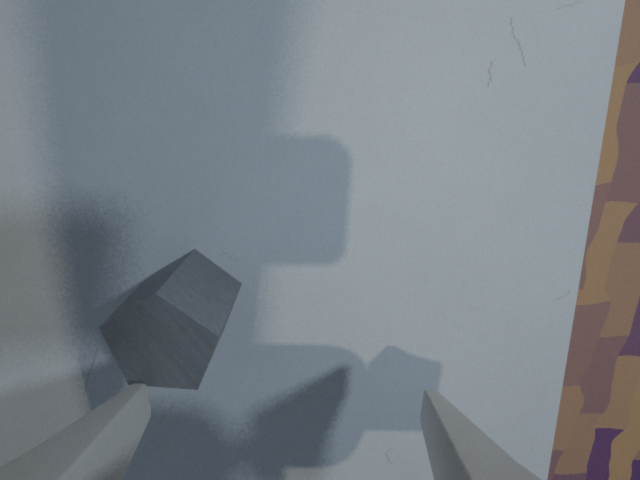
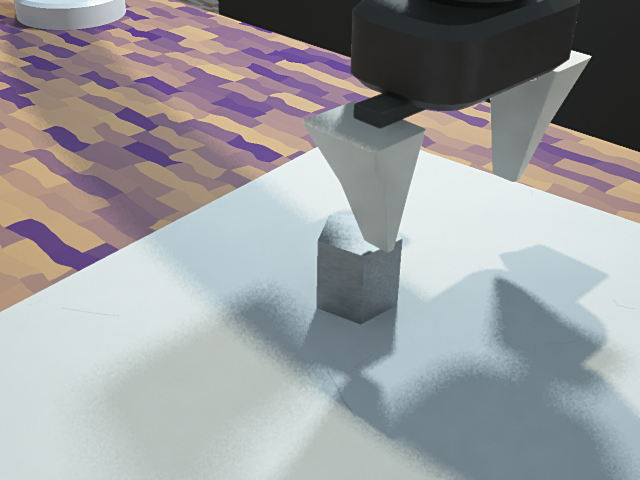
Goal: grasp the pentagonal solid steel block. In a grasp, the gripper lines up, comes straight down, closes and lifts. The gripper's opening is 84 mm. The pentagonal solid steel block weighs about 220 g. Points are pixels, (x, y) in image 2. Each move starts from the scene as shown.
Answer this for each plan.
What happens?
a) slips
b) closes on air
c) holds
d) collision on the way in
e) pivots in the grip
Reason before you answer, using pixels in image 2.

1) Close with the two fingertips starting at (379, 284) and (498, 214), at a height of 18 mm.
Way in: a finger hits the pentagonal solid steel block at (377, 250).
Answer: d

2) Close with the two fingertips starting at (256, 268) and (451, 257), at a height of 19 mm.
Way in: clear.
The fingers overlap it by 15 mm from their tips.
Width at the pads: 34 mm
Once gripped, the pads press on it head-on.
Weight: about 220 g
Center of mass: (356, 266), 1 mm horizontally from the middle of where it's gripped
The pads can hold that.
Answer: c

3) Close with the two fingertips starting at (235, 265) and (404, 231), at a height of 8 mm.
Way in: clear.
Between the pads: nothing. They close 7 mm to the side of it.
Answer: b

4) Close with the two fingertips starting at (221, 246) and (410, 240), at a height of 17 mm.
Way in: clear.
The fingers overlap it by 17 mm from their tips.
They meet a corner or a slope.
That's too steep for friction to hold.
Answer: a

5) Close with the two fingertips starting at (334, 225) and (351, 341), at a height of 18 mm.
Way in: clear.
The fingers overlap it by 16 mm from their tips.
Width at the pads: 33 mm
Once gripped, the pads press on it head-on.
Weight: about 220 g
Center of mass: (356, 266), 8 mm horizontally from the middle of where it's gripped
The pads can hold that.
Answer: c

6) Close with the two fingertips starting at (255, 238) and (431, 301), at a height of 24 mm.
Way in: clear.
The fingers overlap it by 10 mm from their tips.
Width at the pads: 26 mm
Once gripped, the pads press on it about 20° from head-on.
Weight: about 220 g
Center of mass: (356, 266), 13 mm horizontally from the middle of where it's gripped
The pads can hold that.
Answer: c
